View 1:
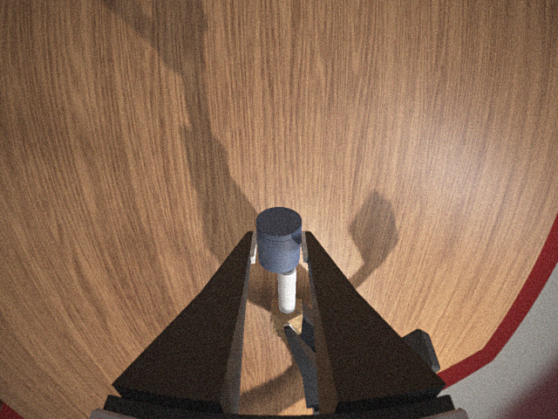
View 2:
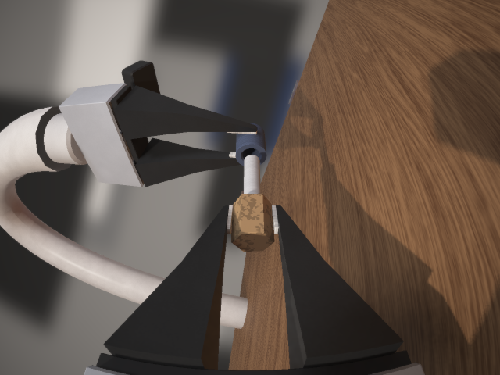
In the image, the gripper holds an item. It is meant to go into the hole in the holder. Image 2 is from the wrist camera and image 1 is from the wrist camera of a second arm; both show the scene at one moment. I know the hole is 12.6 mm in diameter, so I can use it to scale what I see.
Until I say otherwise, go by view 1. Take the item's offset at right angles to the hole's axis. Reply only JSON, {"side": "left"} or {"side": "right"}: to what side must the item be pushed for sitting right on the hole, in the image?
{"side": "left"}

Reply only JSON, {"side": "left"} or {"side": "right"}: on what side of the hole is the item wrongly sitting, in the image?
{"side": "right"}

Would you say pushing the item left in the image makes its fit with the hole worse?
No
